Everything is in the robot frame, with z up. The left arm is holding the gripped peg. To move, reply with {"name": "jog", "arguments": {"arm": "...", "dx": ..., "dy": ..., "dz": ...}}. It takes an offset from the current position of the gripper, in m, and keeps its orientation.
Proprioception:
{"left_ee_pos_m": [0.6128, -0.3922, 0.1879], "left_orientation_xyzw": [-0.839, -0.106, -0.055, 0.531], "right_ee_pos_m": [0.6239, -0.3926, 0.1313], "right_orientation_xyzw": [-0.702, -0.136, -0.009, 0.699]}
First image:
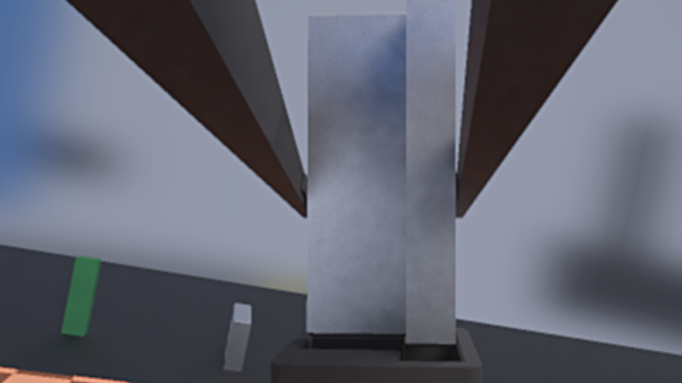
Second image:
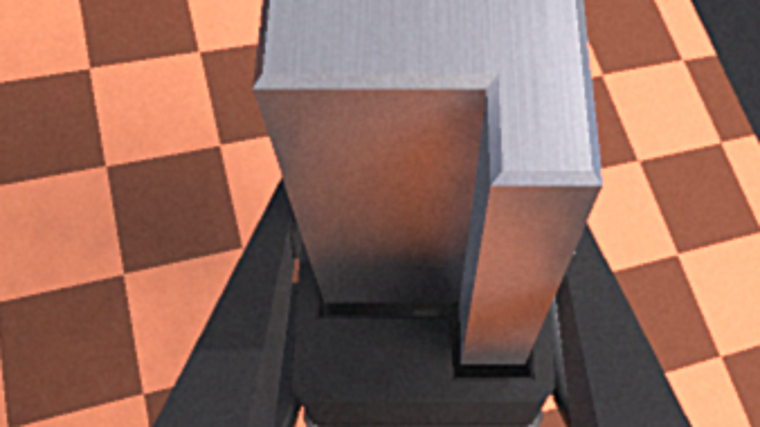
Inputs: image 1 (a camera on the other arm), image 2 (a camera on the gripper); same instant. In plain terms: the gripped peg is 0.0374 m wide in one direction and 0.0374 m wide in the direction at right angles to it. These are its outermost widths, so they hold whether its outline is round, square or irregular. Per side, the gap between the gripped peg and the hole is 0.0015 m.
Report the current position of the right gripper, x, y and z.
[0.6239, -0.3926, 0.1313]
